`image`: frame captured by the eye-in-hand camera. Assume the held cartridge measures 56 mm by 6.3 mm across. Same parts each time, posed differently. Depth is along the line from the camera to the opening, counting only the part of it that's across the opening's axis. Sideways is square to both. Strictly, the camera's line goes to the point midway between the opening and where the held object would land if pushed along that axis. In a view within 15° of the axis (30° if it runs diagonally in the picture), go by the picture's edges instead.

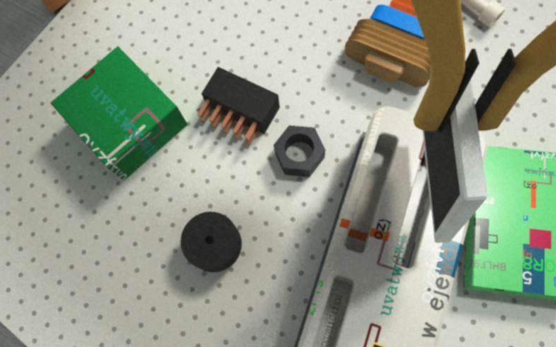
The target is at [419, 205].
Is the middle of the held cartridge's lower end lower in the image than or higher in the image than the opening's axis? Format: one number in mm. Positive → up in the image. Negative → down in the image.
6
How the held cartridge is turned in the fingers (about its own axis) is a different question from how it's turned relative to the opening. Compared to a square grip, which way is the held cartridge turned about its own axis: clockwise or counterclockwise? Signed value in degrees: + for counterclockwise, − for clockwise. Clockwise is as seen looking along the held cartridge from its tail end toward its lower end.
0
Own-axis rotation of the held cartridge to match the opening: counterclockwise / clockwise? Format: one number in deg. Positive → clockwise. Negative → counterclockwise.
20
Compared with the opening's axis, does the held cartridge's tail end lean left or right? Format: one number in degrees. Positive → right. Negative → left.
-6
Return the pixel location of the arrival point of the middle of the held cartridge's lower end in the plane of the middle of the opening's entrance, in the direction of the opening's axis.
[422, 191]
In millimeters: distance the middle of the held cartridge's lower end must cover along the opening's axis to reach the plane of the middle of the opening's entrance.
23 mm

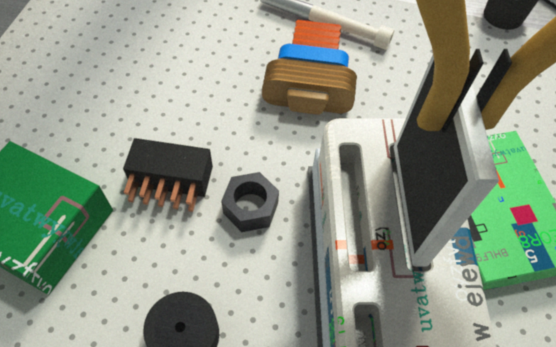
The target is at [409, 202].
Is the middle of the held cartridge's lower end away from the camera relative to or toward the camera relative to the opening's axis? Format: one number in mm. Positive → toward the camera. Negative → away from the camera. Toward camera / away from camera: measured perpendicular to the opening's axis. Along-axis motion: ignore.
0
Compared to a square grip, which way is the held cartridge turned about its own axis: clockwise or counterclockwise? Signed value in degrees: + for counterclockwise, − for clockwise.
0
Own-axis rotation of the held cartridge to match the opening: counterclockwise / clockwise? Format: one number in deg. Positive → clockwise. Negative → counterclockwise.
0
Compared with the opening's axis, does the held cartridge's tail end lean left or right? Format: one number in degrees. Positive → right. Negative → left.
0
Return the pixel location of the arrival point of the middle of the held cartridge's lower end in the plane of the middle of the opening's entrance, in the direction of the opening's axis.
[409, 202]
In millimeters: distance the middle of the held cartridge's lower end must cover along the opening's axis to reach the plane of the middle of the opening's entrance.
0 mm

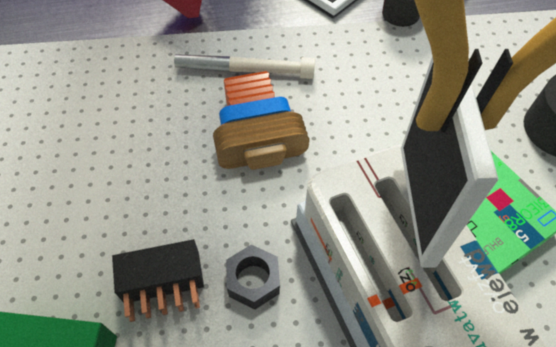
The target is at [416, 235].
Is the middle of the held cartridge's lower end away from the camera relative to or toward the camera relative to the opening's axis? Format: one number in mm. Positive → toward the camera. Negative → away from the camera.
-7
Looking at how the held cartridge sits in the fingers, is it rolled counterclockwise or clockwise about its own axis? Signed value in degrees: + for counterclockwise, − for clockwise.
0
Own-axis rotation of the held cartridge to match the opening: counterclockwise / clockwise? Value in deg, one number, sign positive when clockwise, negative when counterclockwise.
-22
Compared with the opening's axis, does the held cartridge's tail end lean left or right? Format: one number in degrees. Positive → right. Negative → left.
-2
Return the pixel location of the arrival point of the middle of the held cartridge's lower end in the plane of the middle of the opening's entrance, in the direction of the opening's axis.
[410, 216]
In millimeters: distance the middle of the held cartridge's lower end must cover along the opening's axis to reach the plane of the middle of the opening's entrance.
11 mm
